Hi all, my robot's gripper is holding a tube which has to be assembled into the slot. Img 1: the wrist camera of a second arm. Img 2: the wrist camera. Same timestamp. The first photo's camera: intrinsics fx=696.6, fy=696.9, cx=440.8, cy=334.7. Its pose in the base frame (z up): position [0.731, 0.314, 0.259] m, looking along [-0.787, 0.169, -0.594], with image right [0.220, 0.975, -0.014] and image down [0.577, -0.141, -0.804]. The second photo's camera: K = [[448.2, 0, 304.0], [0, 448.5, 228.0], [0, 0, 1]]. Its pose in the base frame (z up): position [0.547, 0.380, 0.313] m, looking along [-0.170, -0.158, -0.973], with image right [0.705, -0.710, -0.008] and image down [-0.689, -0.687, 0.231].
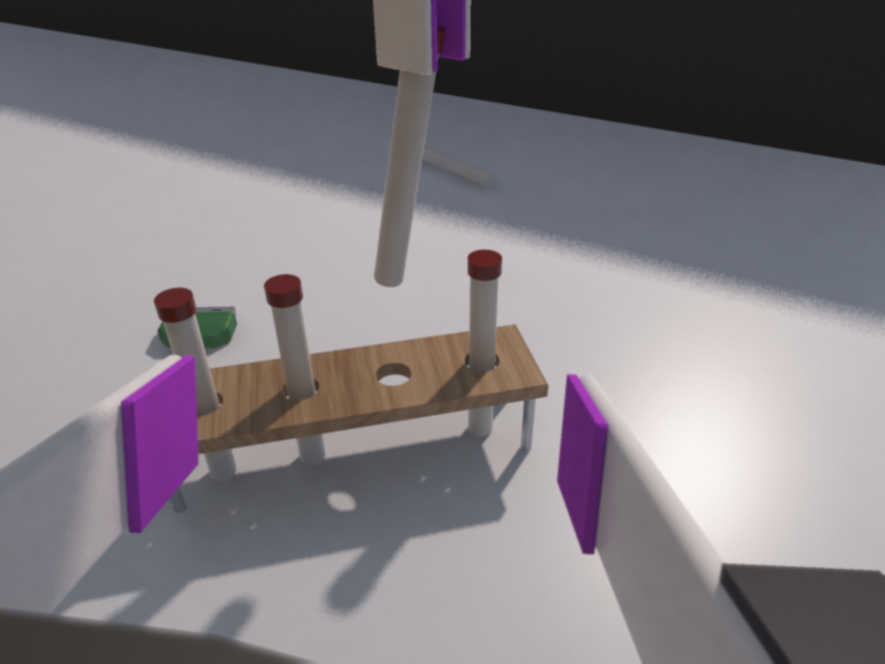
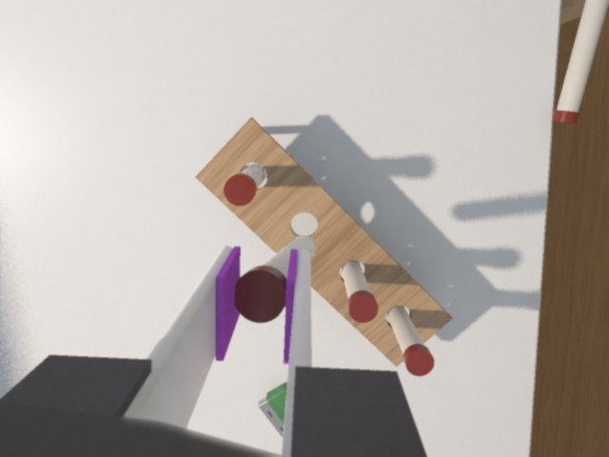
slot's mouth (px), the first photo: (393, 374)
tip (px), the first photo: (388, 280)
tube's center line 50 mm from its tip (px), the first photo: (406, 154)
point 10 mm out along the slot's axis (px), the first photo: (392, 355)
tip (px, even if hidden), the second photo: (303, 247)
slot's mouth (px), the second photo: (304, 225)
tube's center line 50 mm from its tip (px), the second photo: (286, 267)
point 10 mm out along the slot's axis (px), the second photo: (304, 230)
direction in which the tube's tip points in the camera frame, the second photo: [0.12, -0.09, 0.99]
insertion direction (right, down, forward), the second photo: [0.01, -0.23, 0.97]
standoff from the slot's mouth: 46.7 mm
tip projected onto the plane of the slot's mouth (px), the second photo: (304, 224)
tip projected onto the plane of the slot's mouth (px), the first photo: (394, 375)

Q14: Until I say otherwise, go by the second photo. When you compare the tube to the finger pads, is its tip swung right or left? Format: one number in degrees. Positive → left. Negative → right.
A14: -7

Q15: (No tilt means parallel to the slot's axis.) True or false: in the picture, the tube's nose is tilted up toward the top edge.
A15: False

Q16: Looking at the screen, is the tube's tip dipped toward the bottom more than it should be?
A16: Yes

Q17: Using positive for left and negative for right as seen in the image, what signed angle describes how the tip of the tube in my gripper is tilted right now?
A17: -7°

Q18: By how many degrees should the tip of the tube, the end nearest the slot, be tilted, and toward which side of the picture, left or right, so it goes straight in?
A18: 7° to the left
